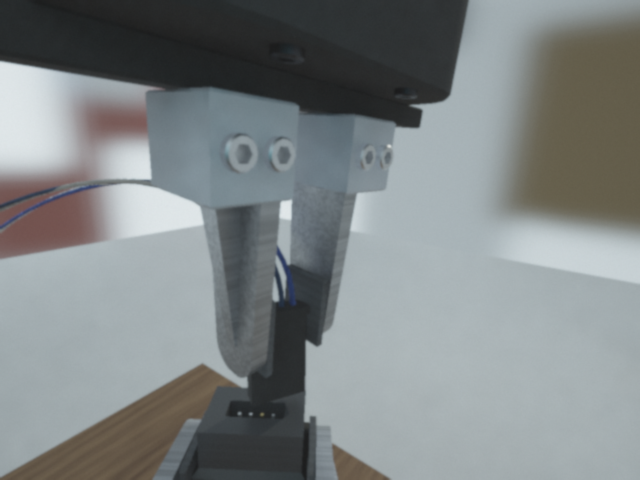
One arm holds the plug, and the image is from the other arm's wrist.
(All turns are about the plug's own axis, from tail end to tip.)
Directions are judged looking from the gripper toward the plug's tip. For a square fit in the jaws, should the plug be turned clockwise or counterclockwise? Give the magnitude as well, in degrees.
22° counterclockwise
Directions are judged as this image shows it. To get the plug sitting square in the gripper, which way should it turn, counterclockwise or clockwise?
counterclockwise
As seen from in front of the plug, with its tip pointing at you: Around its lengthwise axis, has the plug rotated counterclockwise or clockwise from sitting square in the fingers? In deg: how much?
22° counterclockwise
